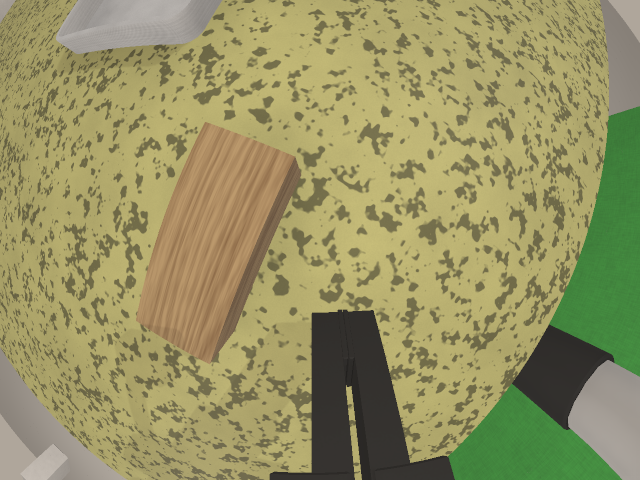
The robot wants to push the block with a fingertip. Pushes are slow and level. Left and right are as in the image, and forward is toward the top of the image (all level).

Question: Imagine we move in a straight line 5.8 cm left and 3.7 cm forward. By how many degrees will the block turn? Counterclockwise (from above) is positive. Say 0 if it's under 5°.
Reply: 0

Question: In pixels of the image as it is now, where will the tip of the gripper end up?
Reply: (214, 245)
